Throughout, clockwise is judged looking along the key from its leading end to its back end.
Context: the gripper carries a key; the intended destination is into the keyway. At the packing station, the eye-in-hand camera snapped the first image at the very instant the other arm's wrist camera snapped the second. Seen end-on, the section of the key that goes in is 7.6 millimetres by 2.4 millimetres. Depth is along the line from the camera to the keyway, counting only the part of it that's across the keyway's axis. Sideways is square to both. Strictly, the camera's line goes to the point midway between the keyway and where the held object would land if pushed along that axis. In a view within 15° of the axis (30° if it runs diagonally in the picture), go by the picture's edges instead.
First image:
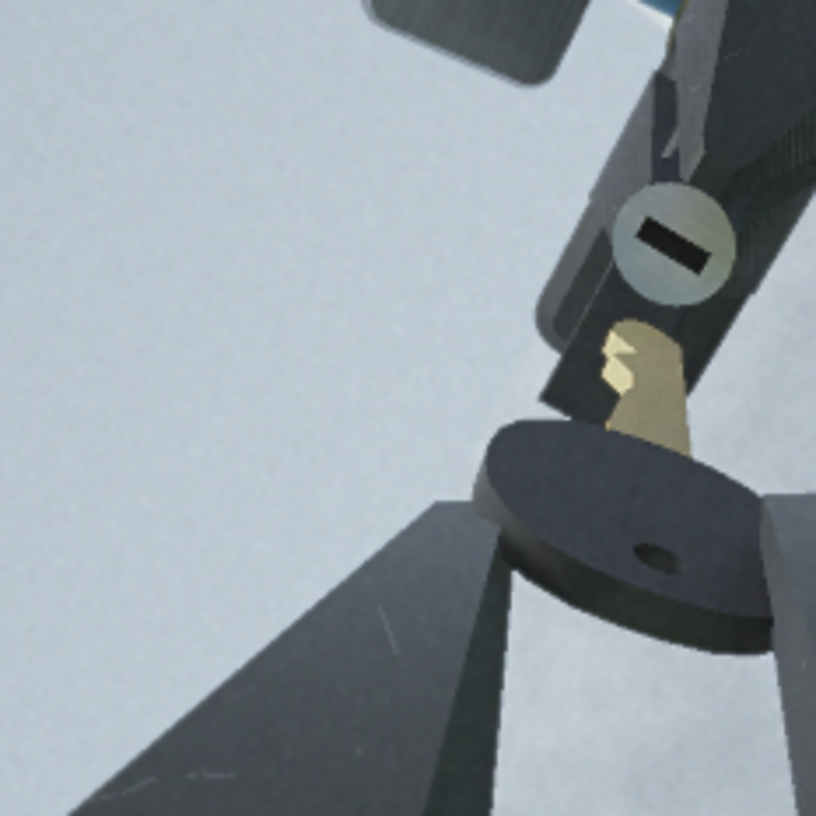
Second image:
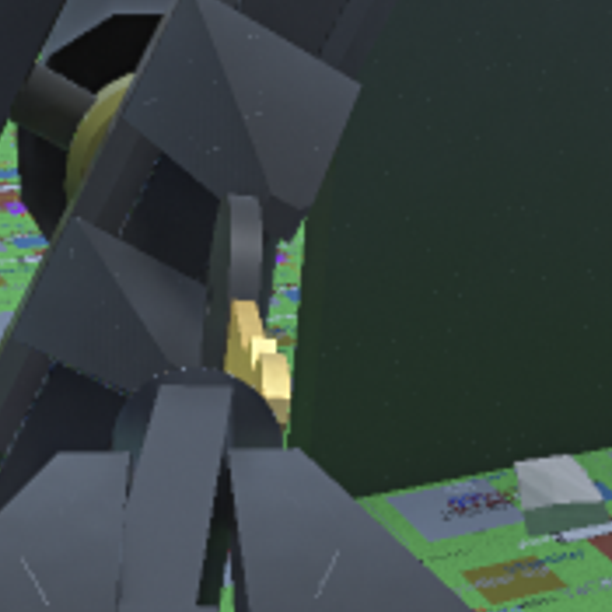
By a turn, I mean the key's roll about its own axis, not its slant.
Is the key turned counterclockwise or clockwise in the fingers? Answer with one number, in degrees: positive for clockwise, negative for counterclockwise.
-23
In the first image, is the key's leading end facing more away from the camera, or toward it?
away
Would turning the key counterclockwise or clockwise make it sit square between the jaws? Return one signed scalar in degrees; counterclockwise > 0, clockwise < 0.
-23
